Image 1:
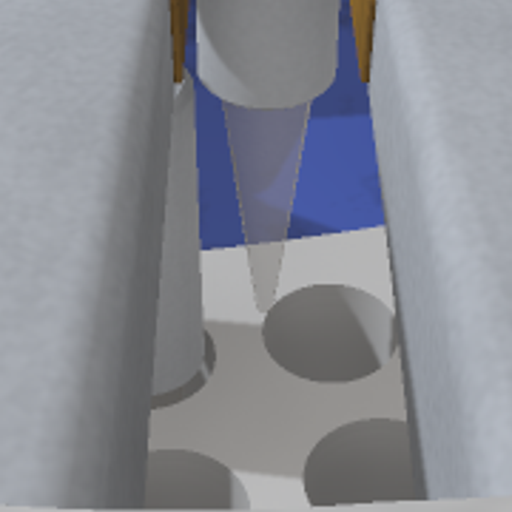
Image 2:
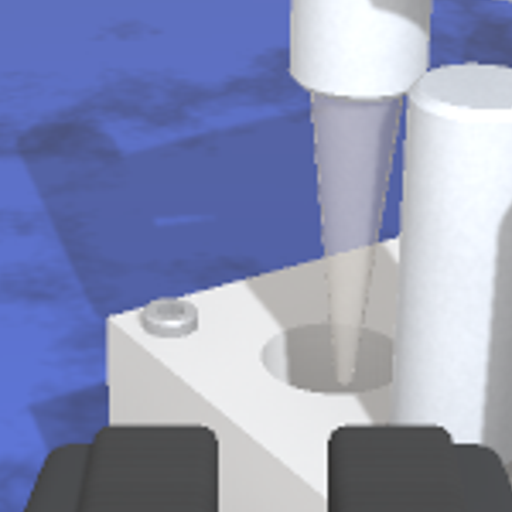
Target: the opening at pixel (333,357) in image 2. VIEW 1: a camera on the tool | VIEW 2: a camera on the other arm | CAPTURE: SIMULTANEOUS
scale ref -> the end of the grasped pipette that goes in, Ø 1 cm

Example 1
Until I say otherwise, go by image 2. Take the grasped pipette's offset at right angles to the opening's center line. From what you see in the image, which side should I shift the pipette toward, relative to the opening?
The left
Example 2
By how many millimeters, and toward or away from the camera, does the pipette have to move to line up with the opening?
8 mm away from the camera.
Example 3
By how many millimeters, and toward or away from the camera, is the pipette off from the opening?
8 mm toward the camera.
